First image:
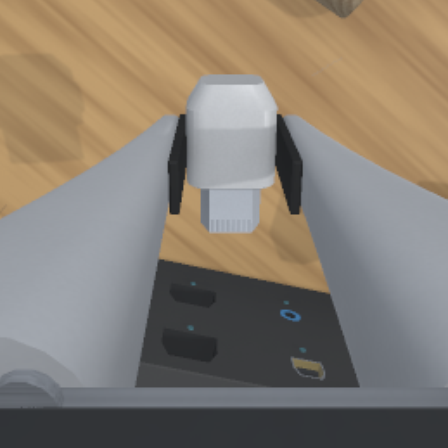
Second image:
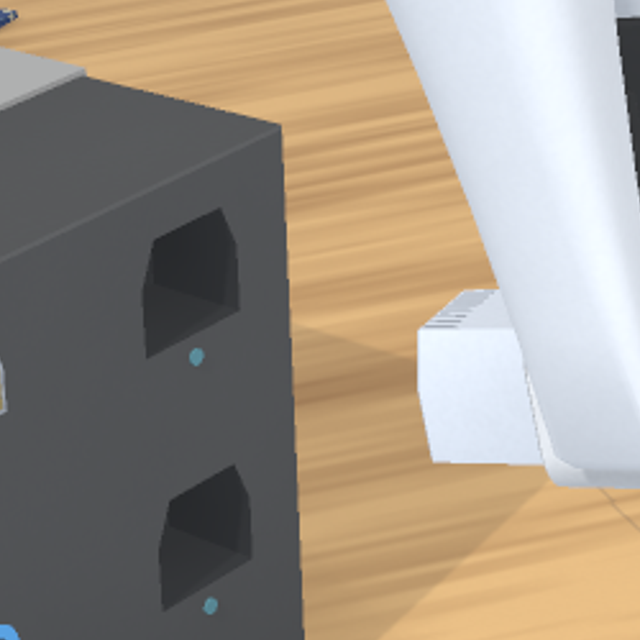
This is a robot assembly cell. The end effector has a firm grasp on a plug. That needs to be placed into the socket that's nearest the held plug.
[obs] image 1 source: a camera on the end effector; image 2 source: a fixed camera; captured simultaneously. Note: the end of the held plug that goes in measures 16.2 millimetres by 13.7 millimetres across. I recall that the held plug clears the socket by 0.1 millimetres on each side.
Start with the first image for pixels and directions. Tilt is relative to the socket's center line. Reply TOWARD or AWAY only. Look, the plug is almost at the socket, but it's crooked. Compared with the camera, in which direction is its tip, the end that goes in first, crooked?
AWAY
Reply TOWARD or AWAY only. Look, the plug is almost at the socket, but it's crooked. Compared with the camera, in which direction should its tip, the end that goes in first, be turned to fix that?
TOWARD
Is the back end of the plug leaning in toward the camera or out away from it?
toward
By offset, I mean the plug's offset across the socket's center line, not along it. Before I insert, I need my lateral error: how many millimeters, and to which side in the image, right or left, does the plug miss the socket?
3.2 mm, right
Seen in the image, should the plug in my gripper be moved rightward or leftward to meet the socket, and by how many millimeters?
Leftward, 3.2 mm
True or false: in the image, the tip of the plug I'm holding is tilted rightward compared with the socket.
True
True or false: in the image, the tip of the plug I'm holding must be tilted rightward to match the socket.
False
